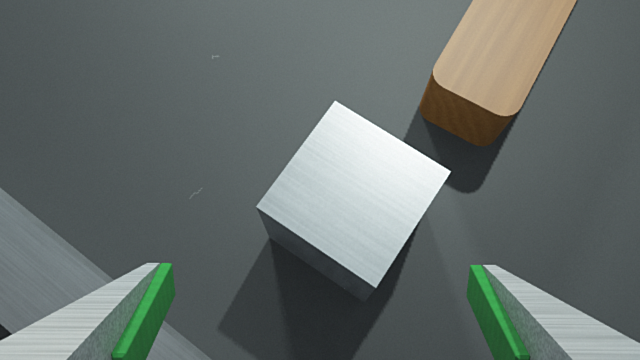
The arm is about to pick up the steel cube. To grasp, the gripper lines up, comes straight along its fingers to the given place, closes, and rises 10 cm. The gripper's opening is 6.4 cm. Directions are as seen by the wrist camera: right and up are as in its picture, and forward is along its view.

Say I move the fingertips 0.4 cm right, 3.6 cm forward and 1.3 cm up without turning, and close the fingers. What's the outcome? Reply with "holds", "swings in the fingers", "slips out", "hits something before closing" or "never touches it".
holds

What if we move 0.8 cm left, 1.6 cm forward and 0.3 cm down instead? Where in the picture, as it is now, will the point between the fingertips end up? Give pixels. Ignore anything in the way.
[286, 279]

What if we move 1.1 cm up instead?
[320, 228]

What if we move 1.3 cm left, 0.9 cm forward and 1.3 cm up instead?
[264, 217]
